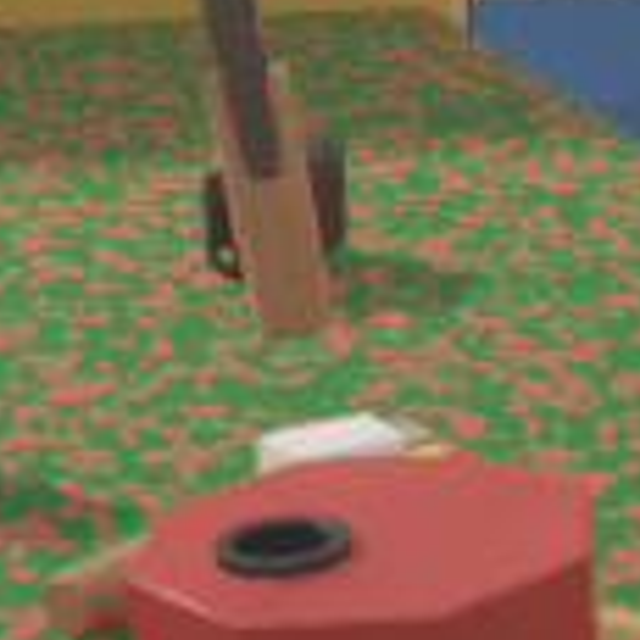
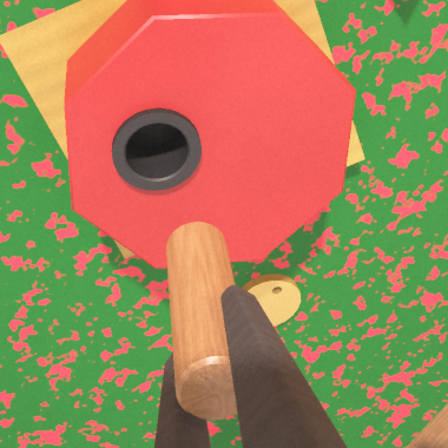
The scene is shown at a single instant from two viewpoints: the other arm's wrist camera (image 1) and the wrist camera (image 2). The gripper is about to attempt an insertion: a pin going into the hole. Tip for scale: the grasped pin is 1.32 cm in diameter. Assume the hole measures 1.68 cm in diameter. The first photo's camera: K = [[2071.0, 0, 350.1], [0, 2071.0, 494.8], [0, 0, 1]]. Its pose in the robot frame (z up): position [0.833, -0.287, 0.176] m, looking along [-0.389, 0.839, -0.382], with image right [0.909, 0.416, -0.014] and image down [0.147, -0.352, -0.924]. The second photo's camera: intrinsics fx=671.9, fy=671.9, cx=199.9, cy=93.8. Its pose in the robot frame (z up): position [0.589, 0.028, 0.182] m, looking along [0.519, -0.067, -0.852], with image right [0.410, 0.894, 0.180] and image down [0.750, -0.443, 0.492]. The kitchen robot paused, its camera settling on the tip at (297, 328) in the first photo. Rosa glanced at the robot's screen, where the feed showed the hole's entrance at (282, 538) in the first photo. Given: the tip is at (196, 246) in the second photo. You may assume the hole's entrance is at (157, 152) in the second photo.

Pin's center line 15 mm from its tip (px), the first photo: (278, 239)
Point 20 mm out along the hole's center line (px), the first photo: (270, 426)
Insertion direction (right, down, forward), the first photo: [0.09, 0.94, 0.34]
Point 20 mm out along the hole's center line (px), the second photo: (165, 194)
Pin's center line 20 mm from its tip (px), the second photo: (204, 303)
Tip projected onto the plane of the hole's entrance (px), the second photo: (176, 162)
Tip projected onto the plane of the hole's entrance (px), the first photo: (318, 533)
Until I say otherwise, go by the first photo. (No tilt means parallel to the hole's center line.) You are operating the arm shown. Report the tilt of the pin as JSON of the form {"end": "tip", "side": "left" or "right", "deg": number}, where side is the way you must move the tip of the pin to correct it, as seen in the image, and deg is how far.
{"end": "tip", "side": "left", "deg": 6}
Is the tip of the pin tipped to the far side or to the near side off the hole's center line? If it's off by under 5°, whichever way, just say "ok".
ok
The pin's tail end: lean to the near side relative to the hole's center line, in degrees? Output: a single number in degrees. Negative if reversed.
-2
